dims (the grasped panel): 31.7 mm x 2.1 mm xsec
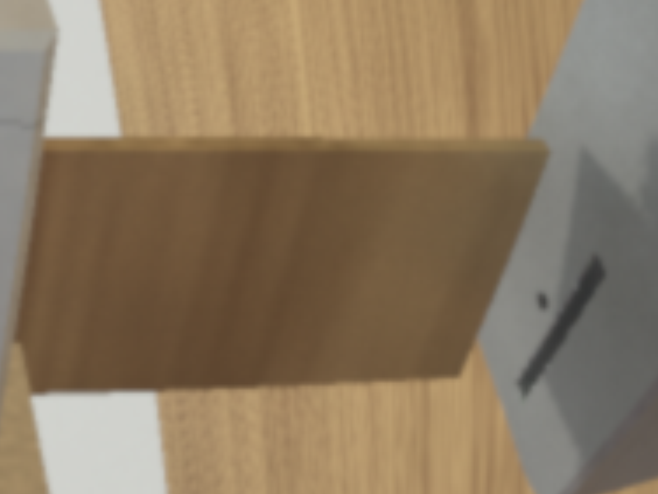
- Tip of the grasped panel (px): [502, 265]
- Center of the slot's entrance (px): [556, 333]
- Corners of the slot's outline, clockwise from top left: [596, 253], [604, 273], [522, 401], [515, 383]
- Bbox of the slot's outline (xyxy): [515, 253, 604, 401]
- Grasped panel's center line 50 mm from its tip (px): [55, 274]
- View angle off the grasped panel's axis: 60 deg
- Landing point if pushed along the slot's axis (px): [561, 251]
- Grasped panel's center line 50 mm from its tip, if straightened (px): [55, 362]
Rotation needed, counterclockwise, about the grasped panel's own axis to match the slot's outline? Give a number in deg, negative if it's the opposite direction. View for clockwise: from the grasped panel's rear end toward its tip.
-19
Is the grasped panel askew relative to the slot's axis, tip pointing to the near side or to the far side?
Far side
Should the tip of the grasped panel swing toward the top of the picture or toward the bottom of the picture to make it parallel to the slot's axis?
Up
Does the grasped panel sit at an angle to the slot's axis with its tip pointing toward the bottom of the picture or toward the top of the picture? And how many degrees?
Down, 9 deg
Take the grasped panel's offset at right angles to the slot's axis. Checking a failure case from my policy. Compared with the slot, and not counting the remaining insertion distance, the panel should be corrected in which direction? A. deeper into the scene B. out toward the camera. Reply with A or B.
A
